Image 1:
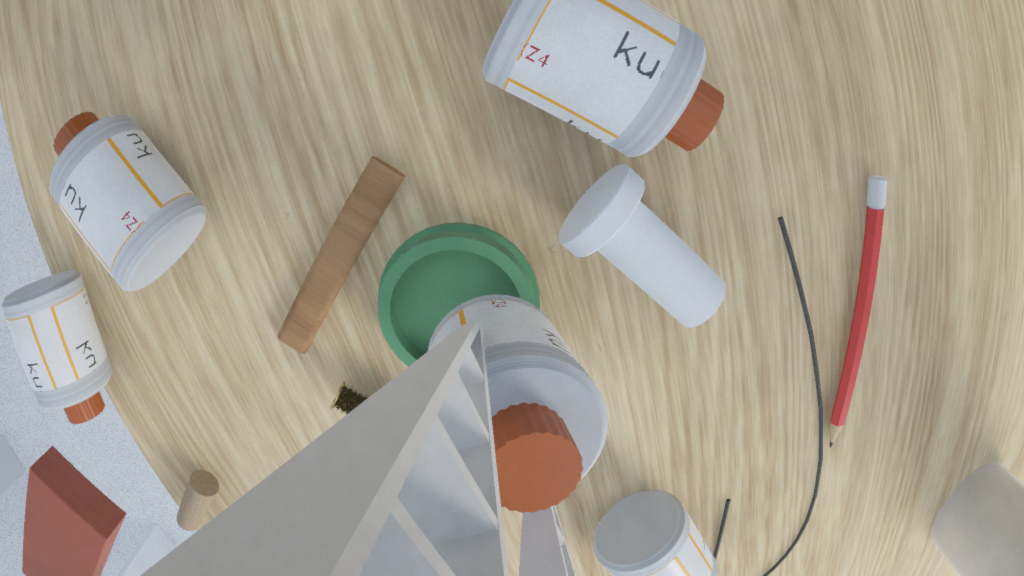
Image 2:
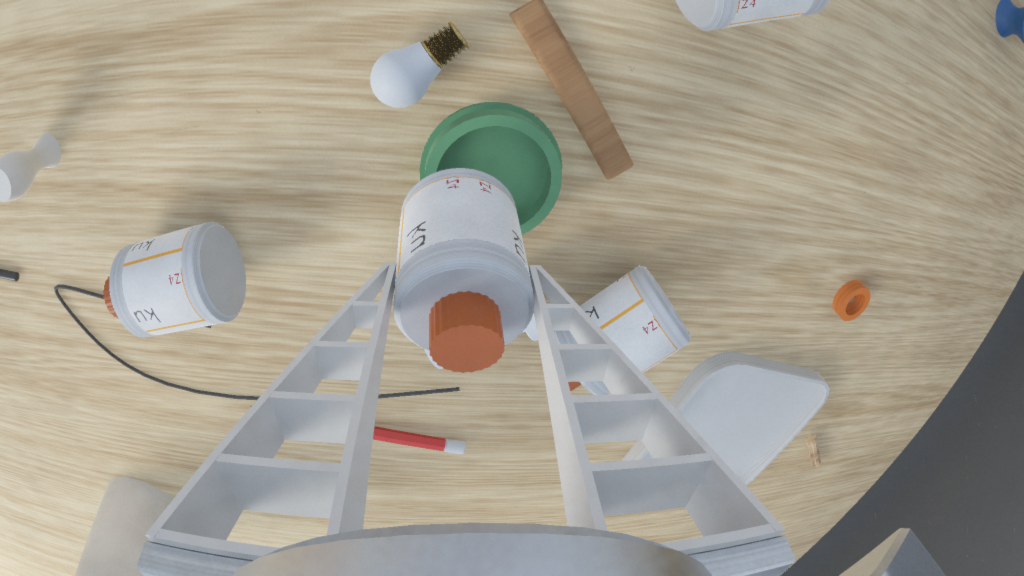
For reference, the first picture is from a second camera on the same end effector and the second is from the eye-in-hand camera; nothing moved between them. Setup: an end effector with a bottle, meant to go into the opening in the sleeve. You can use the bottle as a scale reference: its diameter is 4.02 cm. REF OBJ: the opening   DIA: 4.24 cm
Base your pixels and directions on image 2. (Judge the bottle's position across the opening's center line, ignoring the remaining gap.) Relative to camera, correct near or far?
Near

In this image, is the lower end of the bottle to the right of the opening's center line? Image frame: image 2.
No

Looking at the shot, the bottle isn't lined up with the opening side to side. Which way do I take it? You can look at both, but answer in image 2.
Right

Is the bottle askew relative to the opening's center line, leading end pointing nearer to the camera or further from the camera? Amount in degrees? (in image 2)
Nearer, 10 deg

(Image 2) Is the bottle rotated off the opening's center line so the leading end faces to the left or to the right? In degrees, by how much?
Right, 1 deg
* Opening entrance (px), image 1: [455, 314]
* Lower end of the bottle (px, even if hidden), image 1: [493, 356]
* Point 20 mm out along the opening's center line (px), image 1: [448, 342]
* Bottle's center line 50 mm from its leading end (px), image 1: [524, 446]
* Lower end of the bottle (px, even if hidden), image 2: [458, 214]
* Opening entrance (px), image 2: [493, 181]
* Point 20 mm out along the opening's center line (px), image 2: [499, 205]
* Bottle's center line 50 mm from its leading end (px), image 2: [464, 320]
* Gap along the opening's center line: 11 mm
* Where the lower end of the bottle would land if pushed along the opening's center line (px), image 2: [457, 201]
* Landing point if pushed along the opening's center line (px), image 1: [494, 341]

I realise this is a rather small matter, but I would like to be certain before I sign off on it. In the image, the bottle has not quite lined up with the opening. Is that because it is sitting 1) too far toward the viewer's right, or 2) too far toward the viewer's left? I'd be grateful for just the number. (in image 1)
1

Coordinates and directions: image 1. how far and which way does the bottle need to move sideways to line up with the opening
13 mm left
